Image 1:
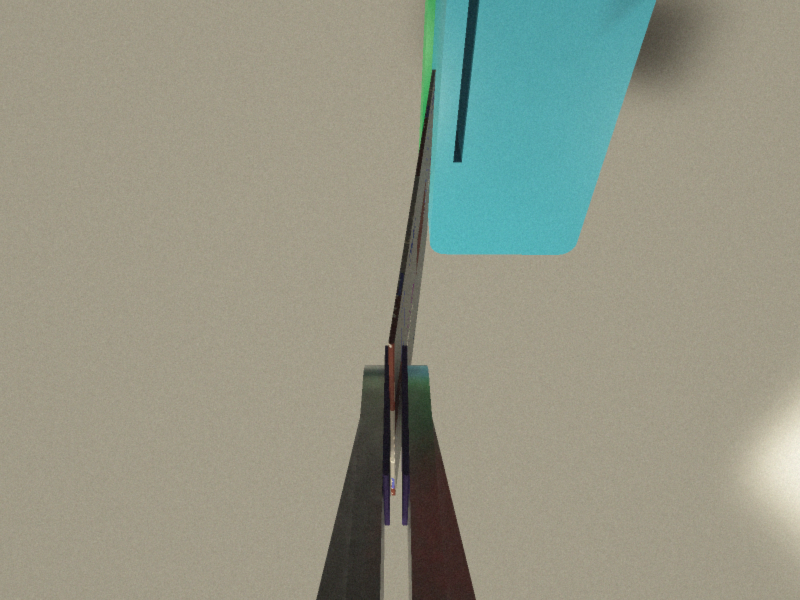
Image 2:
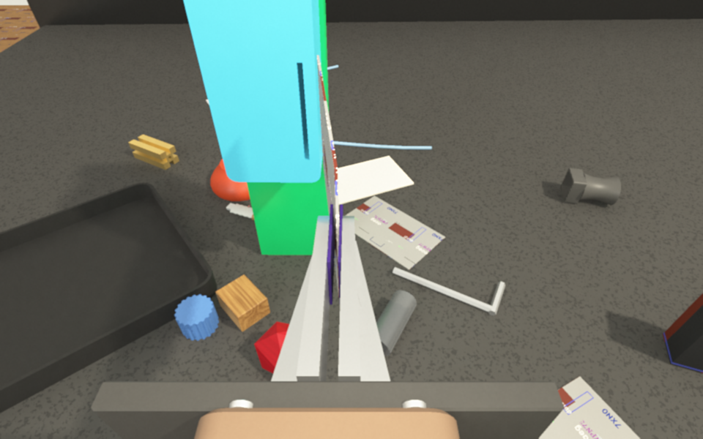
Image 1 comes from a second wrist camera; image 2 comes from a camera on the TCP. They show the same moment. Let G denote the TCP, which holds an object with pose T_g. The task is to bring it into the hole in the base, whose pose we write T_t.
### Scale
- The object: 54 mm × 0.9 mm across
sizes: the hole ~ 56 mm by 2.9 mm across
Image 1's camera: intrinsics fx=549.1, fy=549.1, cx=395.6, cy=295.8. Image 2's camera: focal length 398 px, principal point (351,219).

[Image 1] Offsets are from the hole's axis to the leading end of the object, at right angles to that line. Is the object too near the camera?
No

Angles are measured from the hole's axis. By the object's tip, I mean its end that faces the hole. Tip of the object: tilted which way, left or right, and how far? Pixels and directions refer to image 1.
7° to the right
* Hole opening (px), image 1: (465,80)
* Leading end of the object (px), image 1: (429,162)
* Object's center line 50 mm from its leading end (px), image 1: (412,289)
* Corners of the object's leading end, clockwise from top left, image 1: (432,74), (435,74), (427,230), (424,230)
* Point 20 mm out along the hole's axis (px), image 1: (472,114)
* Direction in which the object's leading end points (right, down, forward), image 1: [0.12, -0.73, 0.67]
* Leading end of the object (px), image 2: (321,114)
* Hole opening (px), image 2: (303,115)
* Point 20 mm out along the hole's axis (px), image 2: (300,134)
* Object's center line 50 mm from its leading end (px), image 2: (329,175)
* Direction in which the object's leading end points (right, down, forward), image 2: [-0.12, -0.65, 0.75]
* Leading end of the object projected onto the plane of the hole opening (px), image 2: (323,92)
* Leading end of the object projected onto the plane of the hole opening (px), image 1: (426,120)

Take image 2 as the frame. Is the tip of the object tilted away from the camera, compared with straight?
Yes

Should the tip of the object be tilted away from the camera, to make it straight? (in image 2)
No

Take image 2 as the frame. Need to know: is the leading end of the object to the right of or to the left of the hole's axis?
Right

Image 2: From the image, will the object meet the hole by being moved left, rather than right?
Yes

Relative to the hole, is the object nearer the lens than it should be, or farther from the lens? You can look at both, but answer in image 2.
Nearer
